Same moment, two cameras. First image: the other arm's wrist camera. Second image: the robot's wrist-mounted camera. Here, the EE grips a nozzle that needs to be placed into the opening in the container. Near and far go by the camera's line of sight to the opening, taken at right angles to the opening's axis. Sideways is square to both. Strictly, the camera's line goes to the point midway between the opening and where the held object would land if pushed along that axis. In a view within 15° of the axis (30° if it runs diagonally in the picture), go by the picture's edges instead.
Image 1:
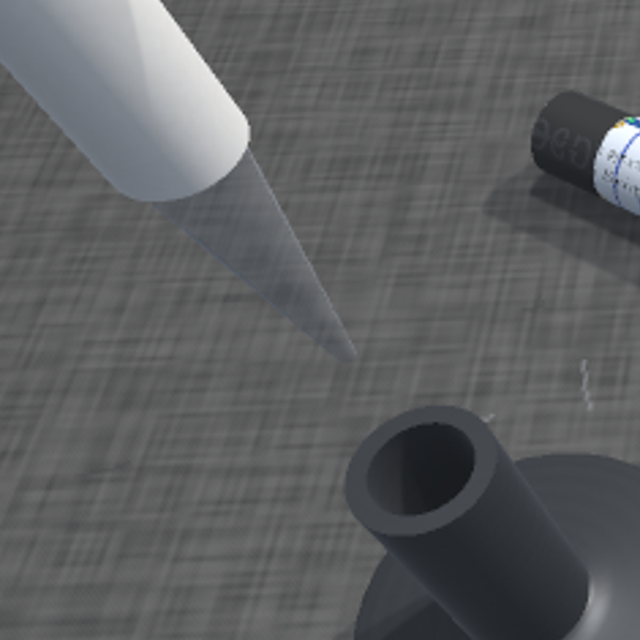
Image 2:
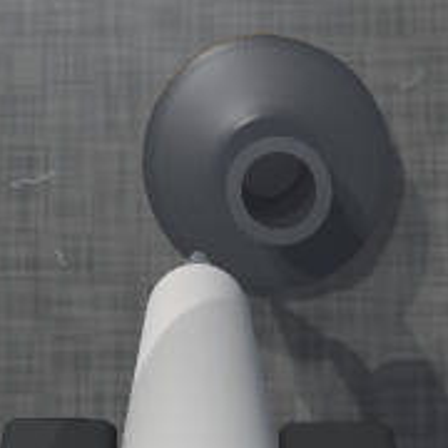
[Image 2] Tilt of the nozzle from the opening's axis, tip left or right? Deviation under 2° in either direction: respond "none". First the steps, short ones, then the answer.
Tip at (198, 258)
50 mm back along its center line: (197, 369)
If it were straight, that would be at (191, 370)
The difference has a component of 6.4 px right
At about 10.67 px/mm, that's 6.4 / 10.67 = 0.6 mm
Its back end leans asin(0.6 / 50) = 1° that way, so its tip points left
So: none
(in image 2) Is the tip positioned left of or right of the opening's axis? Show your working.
Tip at (198, 258), opening at (278, 190)
Gap along the axis ≈ 3.9 mm
Pushed straight in, it lands at (198, 252)
Its miss has a component of 81.0 px left
Scale that way ≈ 7.01 px/mm
Offset = 81.0 / 7.01 = 11.6 mm
So: Left
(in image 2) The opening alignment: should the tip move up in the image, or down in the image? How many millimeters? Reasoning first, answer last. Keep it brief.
Tip at (198, 258), opening at (278, 190)
Gap along the axis ≈ 3.9 mm
Pushed straight in, it lands at (198, 252)
Its miss has a component of 62.7 px down in the image
Scale that way ≈ 7.23 px/mm
Offset = 62.7 / 7.23 = 8.7 mm
So: 8.7 mm up
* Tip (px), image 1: (347, 355)
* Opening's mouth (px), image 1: (421, 468)
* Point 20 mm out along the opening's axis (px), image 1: (330, 358)
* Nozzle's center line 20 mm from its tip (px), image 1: (249, 235)
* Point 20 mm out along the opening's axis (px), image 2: (288, 214)
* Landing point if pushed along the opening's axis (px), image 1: (363, 376)
